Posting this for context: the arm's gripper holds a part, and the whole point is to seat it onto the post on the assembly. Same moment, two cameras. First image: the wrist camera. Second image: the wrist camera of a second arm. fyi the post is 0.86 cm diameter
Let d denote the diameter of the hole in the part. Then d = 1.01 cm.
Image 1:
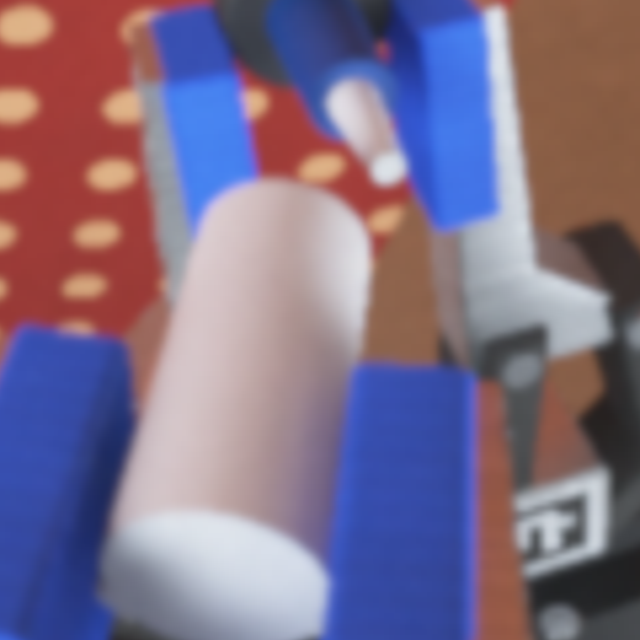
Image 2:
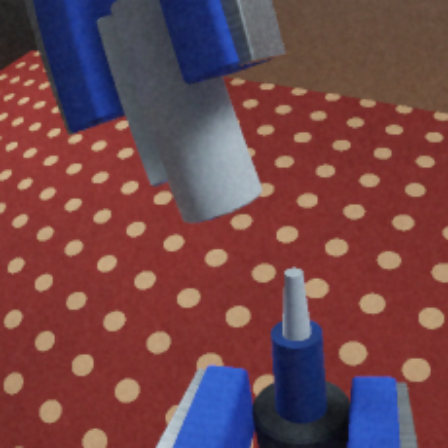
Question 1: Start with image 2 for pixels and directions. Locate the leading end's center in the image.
(223, 206)
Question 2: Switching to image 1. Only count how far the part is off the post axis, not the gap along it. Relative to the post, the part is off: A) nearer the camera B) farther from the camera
A
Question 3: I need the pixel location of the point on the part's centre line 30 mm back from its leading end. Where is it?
(216, 577)
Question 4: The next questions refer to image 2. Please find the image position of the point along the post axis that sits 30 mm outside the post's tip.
(290, 52)
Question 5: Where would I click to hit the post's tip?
(293, 272)
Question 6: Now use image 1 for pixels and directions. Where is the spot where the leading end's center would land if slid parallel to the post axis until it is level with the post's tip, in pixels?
(258, 179)
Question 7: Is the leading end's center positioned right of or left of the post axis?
left
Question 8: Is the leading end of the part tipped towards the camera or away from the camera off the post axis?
away
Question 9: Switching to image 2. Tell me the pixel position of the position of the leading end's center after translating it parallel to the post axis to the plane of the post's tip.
(228, 261)
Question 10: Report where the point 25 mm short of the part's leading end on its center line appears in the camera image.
(163, 34)
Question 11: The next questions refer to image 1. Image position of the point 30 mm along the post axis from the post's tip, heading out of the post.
(530, 432)
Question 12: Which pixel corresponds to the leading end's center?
(283, 247)
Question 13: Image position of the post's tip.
(388, 168)
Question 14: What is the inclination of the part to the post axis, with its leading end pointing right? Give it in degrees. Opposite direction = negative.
18
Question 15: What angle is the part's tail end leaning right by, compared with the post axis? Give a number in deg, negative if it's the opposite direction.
-18
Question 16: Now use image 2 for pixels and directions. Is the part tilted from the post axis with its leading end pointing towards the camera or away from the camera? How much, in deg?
towards, 8°
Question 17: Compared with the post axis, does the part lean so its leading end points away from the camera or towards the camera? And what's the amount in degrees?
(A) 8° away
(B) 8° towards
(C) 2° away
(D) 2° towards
B
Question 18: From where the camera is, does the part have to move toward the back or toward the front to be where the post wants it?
front
